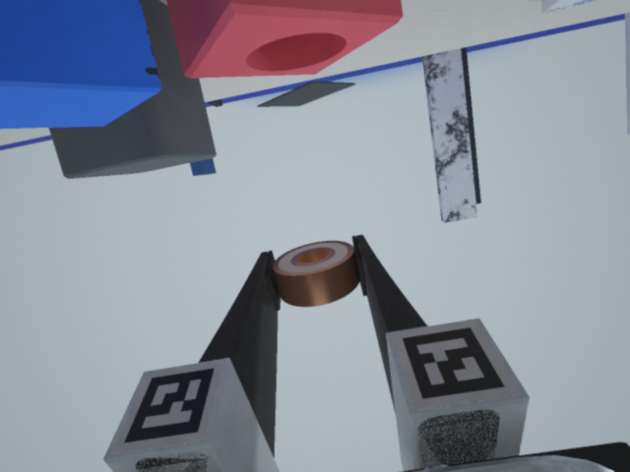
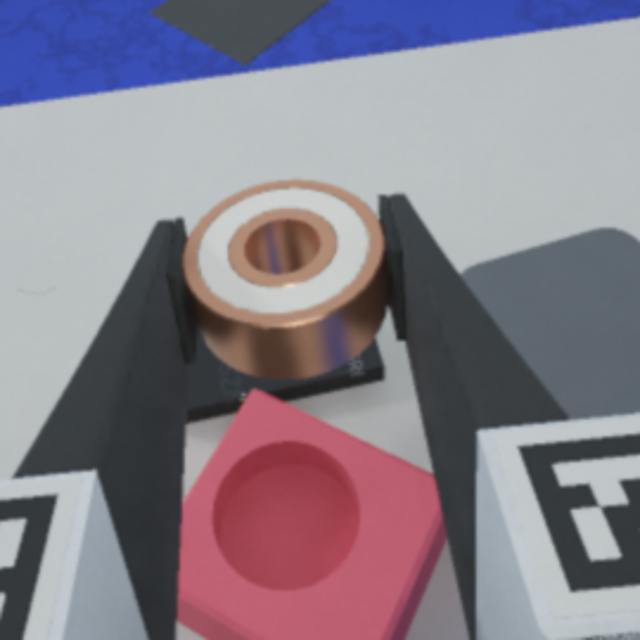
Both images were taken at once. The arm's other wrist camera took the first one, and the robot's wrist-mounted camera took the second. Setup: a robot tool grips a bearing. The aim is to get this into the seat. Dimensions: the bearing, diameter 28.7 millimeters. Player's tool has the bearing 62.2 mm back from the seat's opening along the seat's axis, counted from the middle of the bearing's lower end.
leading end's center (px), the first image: [312, 256]
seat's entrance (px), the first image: [296, 54]
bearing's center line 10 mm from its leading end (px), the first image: [319, 282]
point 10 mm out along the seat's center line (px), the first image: [302, 90]
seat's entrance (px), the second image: [285, 511]
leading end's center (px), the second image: [292, 299]
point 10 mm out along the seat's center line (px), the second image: [281, 491]
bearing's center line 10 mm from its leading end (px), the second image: [283, 253]
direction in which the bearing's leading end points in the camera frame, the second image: [0.13, 0.74, 0.66]
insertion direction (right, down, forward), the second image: [0.09, 0.66, 0.75]
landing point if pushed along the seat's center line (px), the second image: [316, 469]
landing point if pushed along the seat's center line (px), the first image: [277, 66]

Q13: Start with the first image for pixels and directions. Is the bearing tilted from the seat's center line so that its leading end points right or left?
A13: left

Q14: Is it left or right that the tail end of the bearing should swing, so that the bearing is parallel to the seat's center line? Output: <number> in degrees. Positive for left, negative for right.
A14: 2

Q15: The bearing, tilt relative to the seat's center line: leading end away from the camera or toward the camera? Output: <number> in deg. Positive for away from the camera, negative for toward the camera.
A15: -7

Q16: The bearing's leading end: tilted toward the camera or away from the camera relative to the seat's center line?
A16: toward

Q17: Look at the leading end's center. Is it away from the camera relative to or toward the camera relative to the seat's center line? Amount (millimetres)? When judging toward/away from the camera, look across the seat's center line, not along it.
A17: 8.2 mm away

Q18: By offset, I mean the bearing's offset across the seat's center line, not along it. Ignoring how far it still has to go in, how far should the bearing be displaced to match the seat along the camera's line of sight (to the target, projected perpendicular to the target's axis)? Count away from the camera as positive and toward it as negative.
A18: -8.2 mm
